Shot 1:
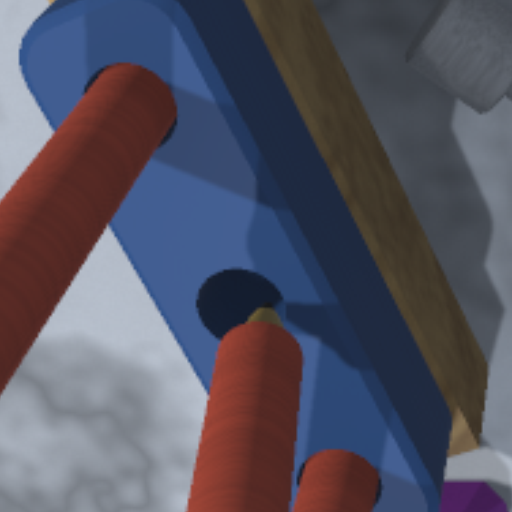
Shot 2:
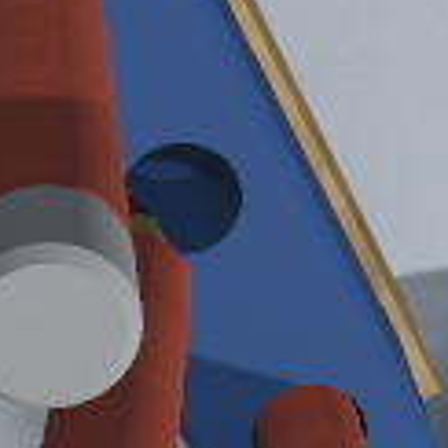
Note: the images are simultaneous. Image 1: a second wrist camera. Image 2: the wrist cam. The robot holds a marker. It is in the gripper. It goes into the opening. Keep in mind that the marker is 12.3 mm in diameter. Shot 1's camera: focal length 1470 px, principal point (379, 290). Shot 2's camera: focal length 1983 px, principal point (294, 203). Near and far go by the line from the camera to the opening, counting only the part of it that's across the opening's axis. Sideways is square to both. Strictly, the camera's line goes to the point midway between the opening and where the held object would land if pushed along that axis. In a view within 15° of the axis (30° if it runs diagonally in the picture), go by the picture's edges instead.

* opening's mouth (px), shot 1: (241, 308)
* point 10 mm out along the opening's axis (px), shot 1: (226, 343)
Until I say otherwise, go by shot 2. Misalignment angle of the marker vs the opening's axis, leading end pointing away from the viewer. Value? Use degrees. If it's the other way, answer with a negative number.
-1
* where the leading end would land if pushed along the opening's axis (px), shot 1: (268, 304)
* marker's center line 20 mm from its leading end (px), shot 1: (258, 373)
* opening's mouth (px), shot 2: (180, 200)
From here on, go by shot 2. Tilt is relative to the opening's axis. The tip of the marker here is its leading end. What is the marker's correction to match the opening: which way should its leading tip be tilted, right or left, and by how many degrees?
Left, 8 degrees
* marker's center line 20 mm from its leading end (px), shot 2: (130, 302)
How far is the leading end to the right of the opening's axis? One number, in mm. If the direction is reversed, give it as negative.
-4.3
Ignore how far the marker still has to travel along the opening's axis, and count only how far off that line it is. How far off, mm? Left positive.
4.3 mm
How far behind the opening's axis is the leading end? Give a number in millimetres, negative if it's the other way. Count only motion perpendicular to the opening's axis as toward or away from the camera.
0.5
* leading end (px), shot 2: (143, 211)
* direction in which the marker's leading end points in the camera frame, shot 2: [0.00, -0.46, 0.89]
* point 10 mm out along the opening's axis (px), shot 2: (188, 239)
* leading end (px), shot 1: (267, 305)
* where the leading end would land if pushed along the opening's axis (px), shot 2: (143, 210)
